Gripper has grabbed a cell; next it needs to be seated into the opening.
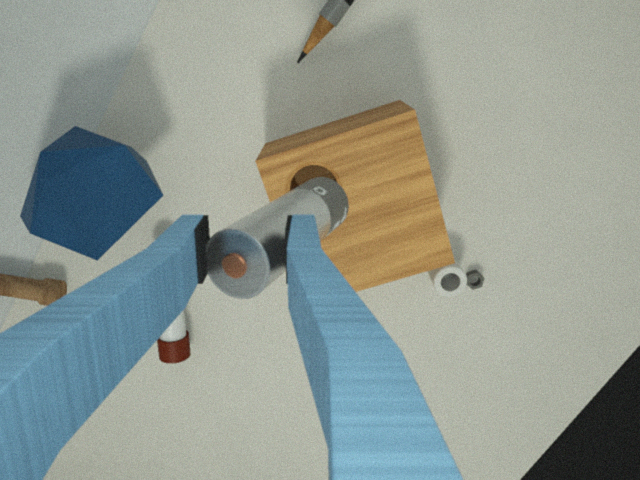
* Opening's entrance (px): x=313, y=189
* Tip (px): x=323, y=203
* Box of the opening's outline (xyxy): [289, 165, 337, 212]
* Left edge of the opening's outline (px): x=289, y=189
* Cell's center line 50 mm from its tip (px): x=266, y=243
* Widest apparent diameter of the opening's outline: 48 px
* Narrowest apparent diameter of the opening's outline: 47 px
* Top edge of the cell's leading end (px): x=323, y=176
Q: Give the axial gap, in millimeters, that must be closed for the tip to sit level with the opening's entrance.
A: Hard to tell when looking along the axis: about 26 to 54 mm. A side view would settle it.
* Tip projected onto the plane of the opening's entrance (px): x=322, y=179
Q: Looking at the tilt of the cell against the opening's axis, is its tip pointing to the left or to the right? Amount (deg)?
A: Right, 21 degrees
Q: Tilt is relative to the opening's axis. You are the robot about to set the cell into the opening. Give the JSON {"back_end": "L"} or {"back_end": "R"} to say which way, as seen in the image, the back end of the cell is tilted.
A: {"back_end": "L"}
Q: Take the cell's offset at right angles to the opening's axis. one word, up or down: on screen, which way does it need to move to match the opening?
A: down
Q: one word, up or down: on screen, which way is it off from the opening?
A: up
